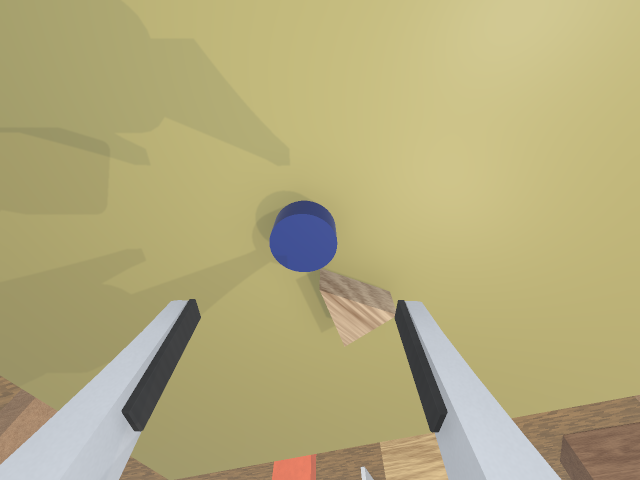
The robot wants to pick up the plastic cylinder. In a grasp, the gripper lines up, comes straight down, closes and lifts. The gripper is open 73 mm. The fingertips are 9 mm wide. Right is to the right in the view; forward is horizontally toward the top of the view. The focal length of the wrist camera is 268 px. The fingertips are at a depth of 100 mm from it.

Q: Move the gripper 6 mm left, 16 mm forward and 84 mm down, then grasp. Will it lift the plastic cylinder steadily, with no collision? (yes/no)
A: no

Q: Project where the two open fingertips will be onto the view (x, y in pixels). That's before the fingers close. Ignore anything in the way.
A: (236, 189) and (356, 189)

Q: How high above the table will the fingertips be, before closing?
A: 11 mm

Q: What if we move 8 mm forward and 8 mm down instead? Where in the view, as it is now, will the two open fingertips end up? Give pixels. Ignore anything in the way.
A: (202, 278) and (393, 278)

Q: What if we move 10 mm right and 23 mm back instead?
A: (235, 349) and (412, 349)

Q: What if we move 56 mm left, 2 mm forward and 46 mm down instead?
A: (124, 240) and (265, 241)

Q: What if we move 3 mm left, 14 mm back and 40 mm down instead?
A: (229, 272) and (368, 272)
